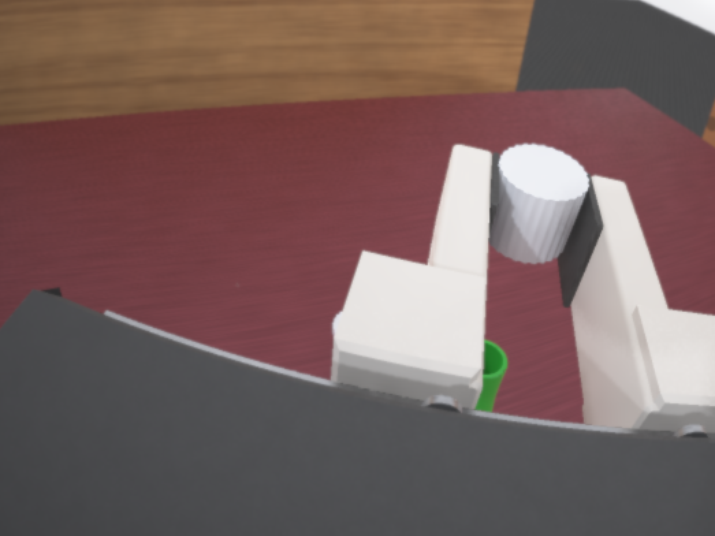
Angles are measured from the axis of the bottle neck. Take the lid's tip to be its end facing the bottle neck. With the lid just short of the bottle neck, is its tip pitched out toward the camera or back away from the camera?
Back away from the camera
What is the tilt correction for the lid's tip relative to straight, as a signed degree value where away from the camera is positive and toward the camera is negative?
-6°
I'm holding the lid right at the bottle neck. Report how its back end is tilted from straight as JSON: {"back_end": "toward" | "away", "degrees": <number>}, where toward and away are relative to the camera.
{"back_end": "toward", "degrees": 6}
